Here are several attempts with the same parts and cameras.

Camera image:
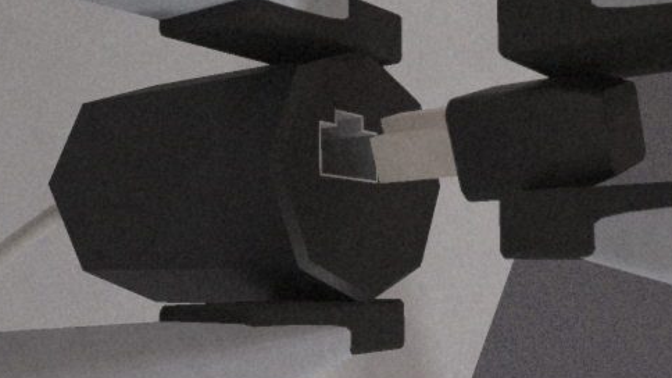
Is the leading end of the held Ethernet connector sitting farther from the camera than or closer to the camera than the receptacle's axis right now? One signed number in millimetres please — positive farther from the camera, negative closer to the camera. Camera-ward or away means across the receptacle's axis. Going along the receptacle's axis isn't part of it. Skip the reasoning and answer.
+2
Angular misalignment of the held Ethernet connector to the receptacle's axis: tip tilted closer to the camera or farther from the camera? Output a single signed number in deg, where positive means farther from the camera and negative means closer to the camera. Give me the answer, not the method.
+3
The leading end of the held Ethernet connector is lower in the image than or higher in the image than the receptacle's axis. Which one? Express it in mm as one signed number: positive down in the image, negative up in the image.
+1
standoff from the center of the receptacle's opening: 7 mm

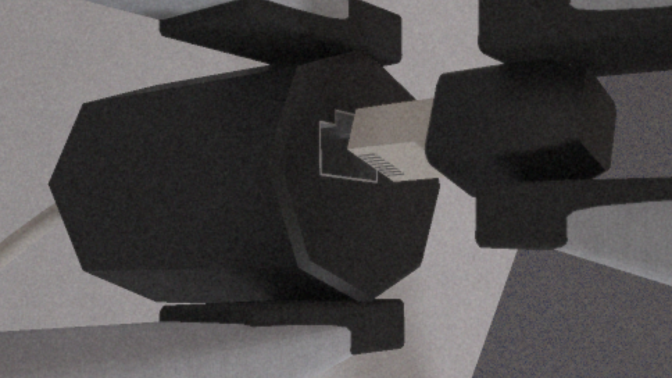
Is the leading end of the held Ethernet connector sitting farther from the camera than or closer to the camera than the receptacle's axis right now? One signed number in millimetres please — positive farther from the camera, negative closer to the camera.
+3
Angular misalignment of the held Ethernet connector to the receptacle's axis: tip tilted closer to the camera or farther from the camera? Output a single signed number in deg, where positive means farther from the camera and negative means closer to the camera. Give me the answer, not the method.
-1
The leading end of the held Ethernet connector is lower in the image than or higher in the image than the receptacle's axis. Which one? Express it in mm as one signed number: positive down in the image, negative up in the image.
-1
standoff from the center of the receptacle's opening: 3 mm
